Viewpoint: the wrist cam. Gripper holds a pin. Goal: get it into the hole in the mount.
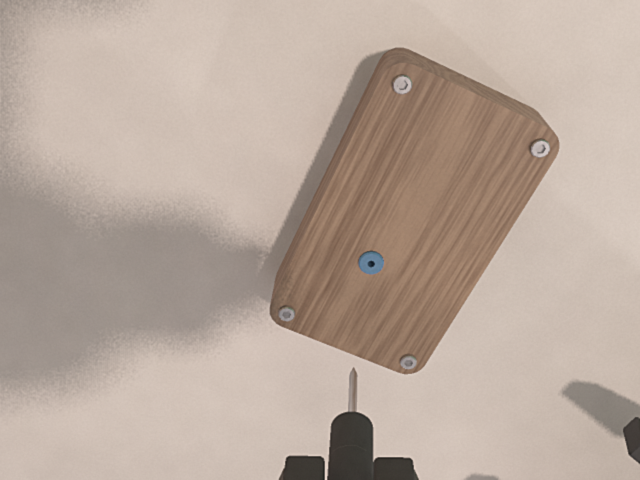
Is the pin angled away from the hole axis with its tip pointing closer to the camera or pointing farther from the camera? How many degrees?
1° farther
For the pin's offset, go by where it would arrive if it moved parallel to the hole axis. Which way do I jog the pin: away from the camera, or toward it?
away
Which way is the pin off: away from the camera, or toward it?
toward
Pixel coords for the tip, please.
[353, 367]
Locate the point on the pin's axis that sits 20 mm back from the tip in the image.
[351, 428]
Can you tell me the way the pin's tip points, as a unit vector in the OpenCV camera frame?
[0.05, -0.43, 0.90]
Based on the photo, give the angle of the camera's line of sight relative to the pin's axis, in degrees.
36
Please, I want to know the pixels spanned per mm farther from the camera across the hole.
3.1
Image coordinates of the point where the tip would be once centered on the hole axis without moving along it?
[376, 376]
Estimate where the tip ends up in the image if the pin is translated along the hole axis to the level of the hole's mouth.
[353, 256]
